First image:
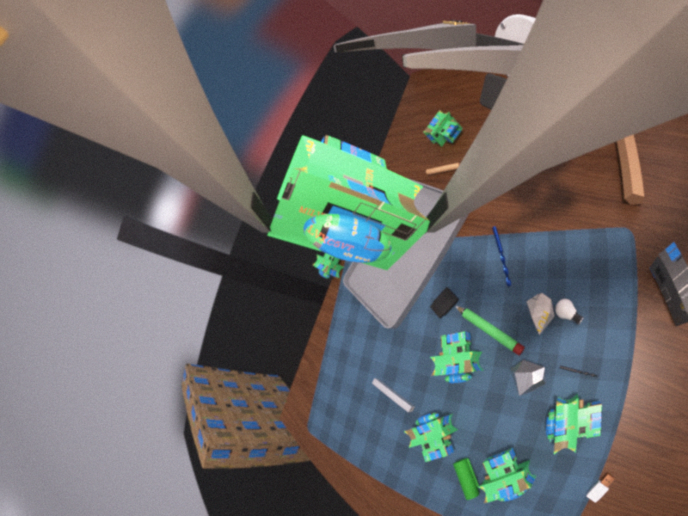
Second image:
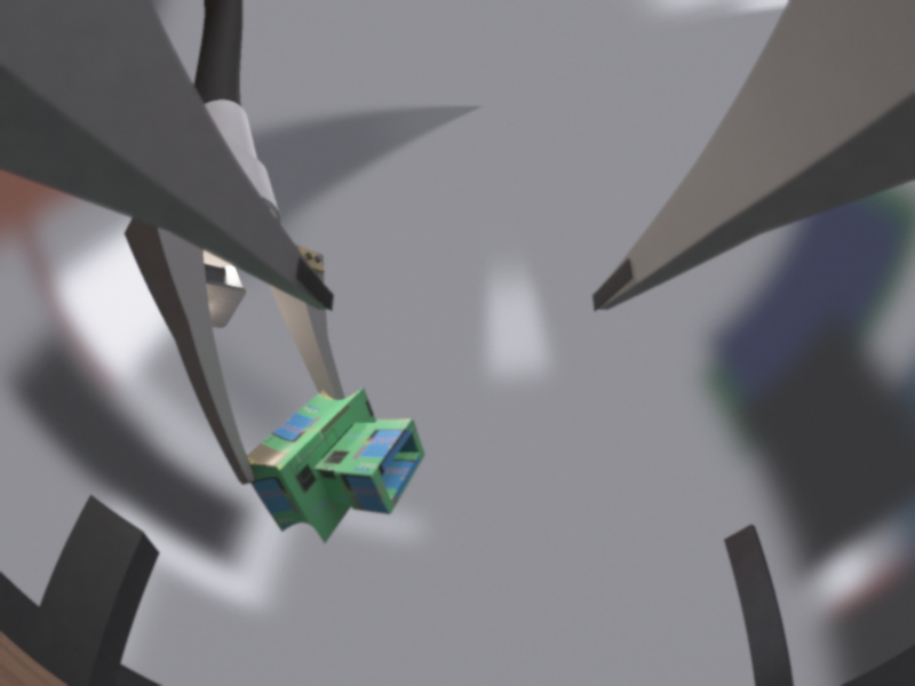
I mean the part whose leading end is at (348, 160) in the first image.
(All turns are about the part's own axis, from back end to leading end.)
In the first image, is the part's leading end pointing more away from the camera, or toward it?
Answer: Away
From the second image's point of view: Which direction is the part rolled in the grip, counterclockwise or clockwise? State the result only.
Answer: Counterclockwise
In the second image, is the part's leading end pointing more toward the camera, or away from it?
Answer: Toward
